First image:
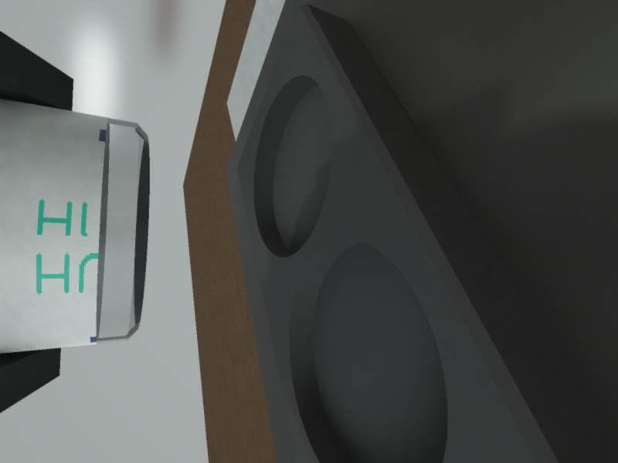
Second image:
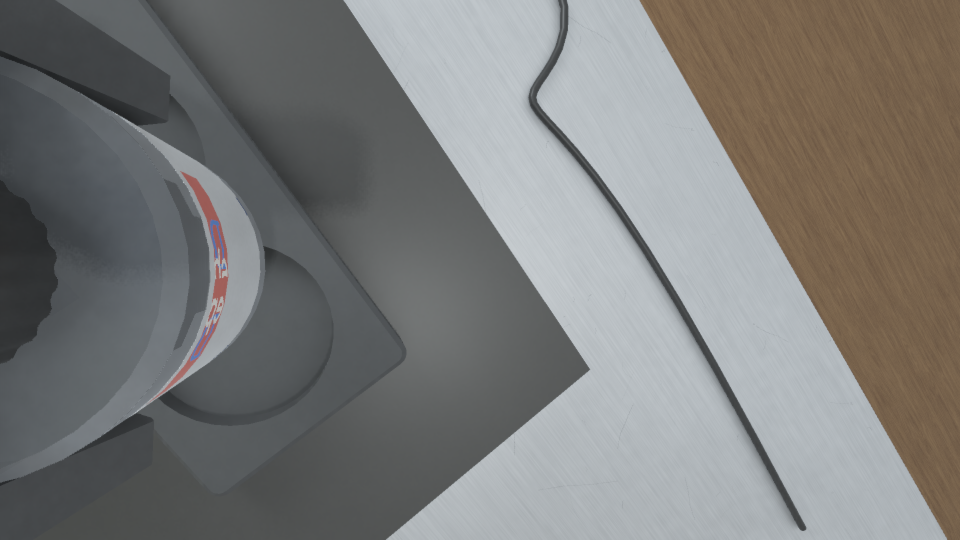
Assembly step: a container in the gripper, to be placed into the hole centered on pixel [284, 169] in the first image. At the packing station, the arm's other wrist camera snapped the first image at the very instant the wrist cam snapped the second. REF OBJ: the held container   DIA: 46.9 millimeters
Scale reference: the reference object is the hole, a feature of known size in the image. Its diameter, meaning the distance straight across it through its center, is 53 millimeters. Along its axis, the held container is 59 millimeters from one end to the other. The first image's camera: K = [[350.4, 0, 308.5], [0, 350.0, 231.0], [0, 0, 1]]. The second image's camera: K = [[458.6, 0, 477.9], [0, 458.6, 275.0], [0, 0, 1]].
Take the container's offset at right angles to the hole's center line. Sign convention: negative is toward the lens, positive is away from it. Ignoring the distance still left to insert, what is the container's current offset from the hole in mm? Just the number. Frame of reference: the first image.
-10.6

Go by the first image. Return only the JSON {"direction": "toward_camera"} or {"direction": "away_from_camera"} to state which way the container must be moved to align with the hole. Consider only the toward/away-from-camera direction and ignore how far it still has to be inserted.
{"direction": "away_from_camera"}

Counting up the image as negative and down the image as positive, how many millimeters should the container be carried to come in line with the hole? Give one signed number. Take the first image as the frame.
-19.4 mm

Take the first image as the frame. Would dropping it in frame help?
No

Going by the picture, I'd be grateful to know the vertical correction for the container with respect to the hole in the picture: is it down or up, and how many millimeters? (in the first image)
Up, 19.4 mm
